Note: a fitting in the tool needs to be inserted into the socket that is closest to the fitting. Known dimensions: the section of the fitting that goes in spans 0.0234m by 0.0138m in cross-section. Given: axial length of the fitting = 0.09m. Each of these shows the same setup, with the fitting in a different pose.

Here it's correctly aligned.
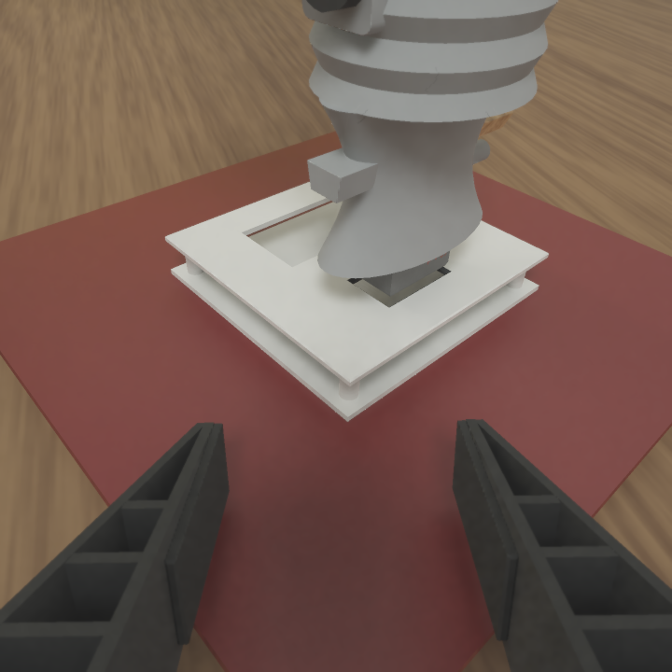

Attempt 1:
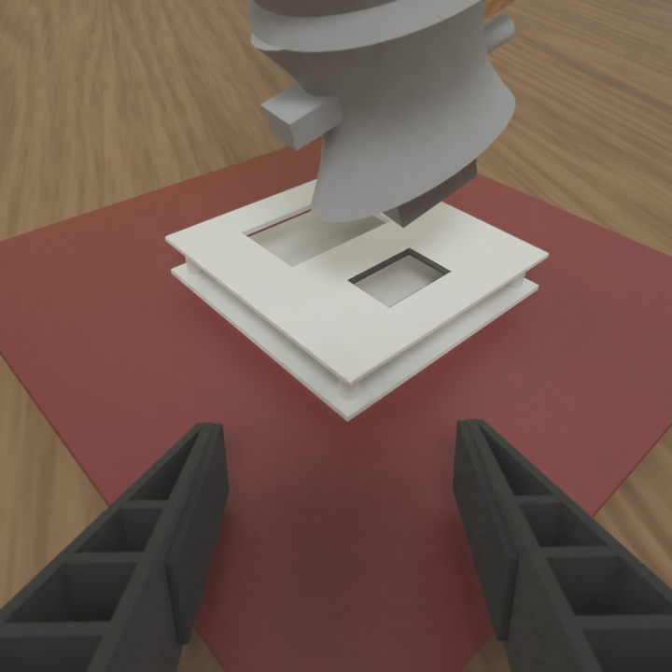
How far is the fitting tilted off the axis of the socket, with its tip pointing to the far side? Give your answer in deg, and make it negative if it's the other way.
15
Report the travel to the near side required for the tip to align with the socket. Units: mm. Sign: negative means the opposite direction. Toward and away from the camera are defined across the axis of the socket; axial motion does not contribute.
-2.6
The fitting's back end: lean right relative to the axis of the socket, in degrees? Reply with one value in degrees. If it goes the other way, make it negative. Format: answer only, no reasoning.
-13
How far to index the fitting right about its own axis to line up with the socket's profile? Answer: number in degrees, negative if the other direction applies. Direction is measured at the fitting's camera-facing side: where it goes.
8
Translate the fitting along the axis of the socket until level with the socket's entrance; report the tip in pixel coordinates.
x=409, y=282
